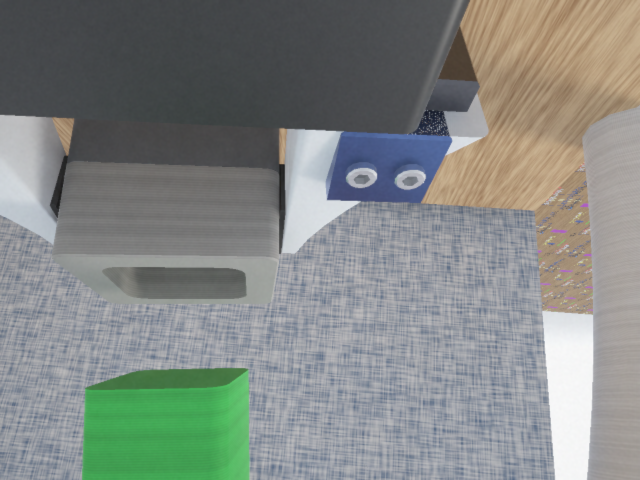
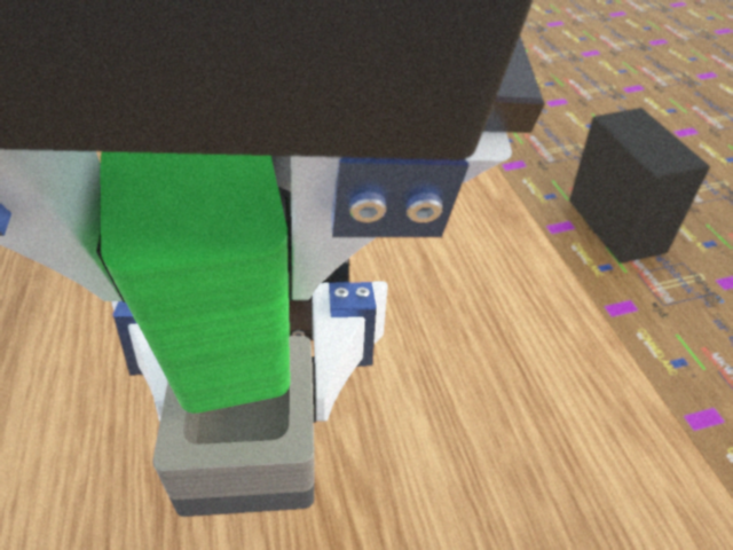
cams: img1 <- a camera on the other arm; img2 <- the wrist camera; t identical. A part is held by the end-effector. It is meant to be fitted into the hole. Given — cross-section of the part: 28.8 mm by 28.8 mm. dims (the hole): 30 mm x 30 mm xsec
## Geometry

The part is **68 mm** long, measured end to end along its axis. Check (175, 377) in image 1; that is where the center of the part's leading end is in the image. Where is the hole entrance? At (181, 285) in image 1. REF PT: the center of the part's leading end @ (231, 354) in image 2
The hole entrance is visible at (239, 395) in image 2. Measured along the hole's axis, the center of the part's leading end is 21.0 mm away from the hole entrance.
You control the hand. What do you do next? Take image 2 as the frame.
Tilt the part's rear end 12° away from the viewer, pivoting on its leading end. Roll it 10° clockwise, as seen from its rear end. Then push it straight in.
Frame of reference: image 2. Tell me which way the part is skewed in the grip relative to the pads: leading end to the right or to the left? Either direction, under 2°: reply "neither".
neither
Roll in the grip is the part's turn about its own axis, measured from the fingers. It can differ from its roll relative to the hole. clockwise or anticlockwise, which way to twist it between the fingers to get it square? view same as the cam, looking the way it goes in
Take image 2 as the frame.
clockwise
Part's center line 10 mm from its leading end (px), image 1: (174, 424)
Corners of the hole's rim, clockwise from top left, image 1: (95, 266), (245, 268), (247, 298), (130, 298)
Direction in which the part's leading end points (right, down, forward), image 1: [-0.03, -0.99, 0.13]
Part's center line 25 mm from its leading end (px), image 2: (220, 311)
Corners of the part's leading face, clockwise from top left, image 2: (172, 317), (275, 300), (293, 393), (180, 416)
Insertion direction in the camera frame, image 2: [-0.06, 0.69, 0.72]
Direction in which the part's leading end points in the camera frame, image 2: [-0.11, 0.53, 0.84]
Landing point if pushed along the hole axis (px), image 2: (239, 395)
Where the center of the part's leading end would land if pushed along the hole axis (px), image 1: (181, 285)
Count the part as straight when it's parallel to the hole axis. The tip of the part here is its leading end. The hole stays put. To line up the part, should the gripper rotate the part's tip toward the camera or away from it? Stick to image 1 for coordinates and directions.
Rotate the tip 11° away from the camera.
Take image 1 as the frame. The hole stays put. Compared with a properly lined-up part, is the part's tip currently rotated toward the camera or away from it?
The tip is rotated 11° toward the camera.
